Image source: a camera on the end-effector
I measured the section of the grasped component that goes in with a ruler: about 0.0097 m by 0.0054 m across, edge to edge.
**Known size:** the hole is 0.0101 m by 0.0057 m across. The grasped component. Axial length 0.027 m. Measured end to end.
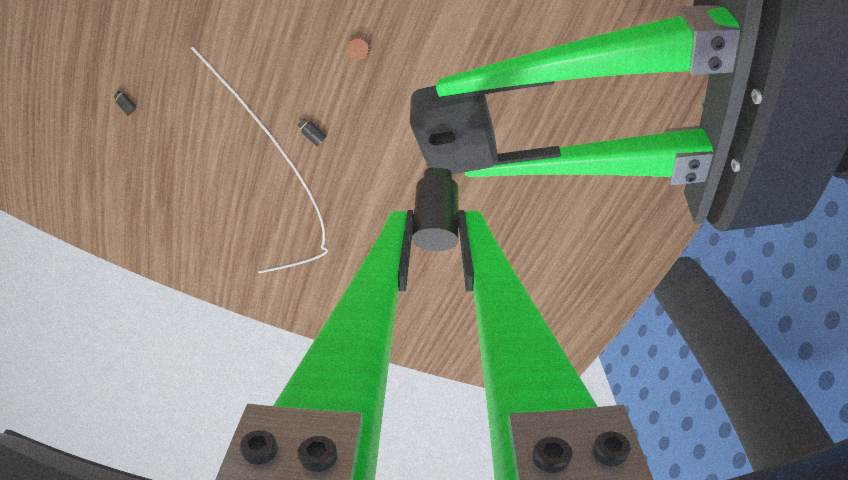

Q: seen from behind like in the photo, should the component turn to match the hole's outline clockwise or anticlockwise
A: anticlockwise
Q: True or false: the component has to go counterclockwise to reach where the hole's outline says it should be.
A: True.
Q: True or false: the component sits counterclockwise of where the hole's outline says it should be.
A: False.
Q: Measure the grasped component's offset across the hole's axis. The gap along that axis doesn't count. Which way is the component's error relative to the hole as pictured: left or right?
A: Left
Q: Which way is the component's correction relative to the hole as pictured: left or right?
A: Right
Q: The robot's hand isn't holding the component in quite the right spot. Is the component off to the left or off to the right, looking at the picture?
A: It's off to the left.
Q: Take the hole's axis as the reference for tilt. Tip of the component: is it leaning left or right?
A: Right.
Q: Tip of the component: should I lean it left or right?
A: Left.
